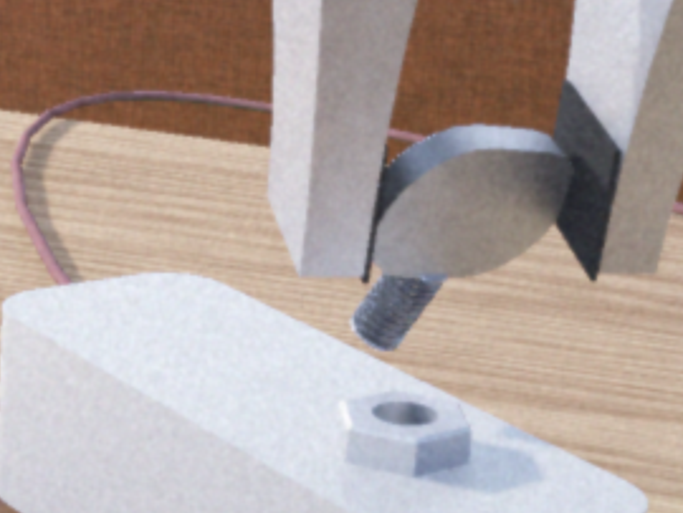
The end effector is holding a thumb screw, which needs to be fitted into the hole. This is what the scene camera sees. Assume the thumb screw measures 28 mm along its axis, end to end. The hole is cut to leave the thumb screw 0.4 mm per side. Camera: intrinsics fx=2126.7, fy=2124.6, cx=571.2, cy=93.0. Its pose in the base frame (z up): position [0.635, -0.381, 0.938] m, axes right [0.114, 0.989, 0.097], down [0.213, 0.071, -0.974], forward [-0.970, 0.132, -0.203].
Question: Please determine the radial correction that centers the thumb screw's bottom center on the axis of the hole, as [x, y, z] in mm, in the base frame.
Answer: [14.0, 3.1, 0.0]
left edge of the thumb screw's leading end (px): (349, 320)
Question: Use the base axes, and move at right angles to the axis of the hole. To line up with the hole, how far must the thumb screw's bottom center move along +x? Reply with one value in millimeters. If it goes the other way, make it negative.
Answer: 14
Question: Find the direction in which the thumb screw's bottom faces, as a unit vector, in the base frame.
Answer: [-0.28, -0.43, -0.86]
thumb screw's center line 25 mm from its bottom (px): (500, 157)
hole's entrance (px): (405, 413)
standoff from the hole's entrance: 3 mm
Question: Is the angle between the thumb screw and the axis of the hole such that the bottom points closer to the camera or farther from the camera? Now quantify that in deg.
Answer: farther, 16°
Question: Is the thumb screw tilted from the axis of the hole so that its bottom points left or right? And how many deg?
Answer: left, 27°
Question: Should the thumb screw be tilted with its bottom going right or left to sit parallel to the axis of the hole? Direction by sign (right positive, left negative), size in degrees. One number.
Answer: 27
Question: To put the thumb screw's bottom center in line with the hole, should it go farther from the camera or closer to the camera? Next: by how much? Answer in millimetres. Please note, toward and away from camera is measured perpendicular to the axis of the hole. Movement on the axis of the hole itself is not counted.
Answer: closer, 14 mm
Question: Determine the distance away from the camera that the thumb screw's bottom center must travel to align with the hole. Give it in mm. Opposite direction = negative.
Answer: -14
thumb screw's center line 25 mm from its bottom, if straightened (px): (392, 100)
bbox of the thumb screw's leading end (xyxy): [349, 313, 397, 352]
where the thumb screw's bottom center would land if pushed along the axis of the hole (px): (371, 363)
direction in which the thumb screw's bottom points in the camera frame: [-0.54, 0.75, 0.39]
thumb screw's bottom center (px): (373, 332)
